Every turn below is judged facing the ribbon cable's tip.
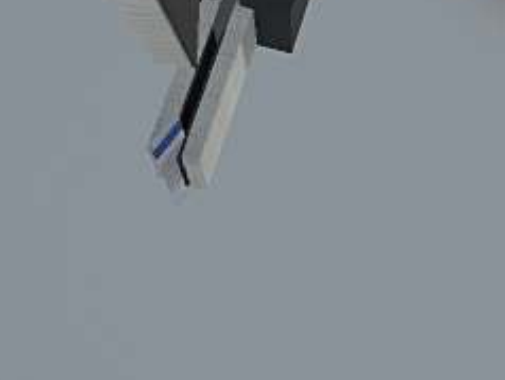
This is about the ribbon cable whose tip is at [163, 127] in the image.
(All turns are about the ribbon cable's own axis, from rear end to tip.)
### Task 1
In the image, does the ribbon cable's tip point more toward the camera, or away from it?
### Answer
toward

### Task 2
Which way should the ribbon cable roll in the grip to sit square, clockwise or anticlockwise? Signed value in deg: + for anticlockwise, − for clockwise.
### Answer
+18
